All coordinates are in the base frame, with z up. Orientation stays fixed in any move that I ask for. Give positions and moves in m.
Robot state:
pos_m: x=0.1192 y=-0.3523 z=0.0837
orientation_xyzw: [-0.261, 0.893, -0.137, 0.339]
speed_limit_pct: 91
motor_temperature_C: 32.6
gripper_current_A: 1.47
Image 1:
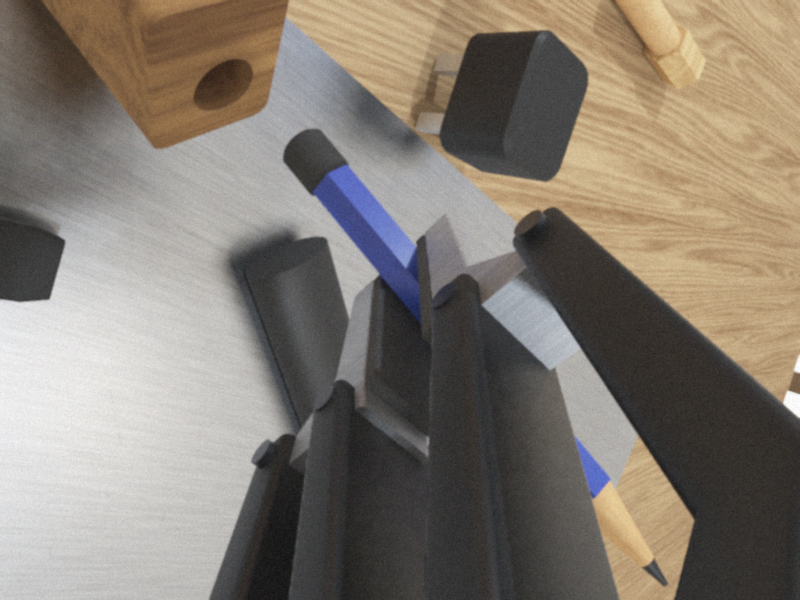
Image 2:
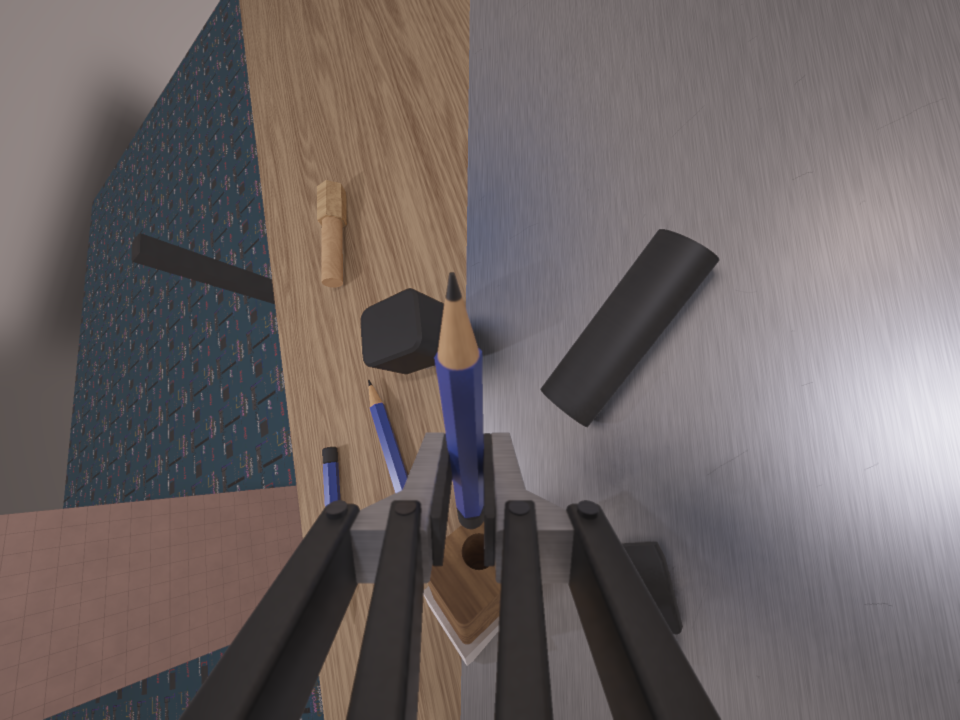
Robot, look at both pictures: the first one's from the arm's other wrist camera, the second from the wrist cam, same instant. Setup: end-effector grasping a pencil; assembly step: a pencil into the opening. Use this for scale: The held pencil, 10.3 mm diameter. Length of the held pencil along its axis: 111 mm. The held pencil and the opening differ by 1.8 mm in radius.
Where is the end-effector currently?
x=0.1192 y=-0.3523 z=0.0837
